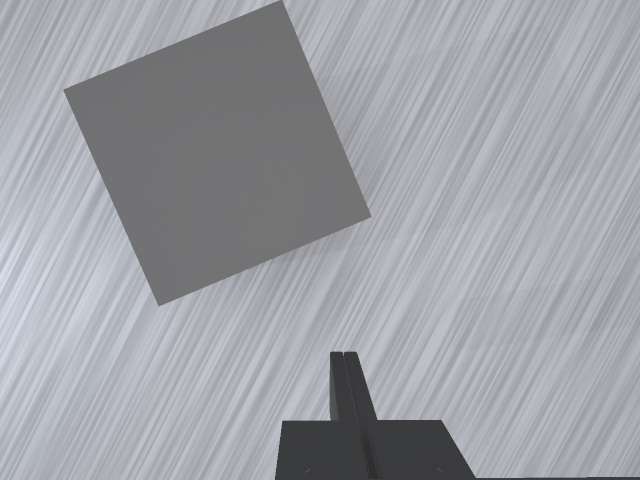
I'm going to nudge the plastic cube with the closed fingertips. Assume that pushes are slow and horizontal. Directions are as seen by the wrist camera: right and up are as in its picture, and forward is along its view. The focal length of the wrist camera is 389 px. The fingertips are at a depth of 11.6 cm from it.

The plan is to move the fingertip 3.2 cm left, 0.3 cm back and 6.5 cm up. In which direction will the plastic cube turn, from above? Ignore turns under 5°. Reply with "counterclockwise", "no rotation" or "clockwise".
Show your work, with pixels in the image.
The push goes from [342, 379] to [234, 158].
In the image, it goes mostly up.
The center of mass is at [240, 171].
The push's line passes through the center of mass.
Pushing up, through the center of mass, slides it with almost no turn.
Answer: no rotation

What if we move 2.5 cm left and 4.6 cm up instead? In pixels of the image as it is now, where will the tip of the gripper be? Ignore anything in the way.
[259, 224]

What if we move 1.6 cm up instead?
[342, 325]
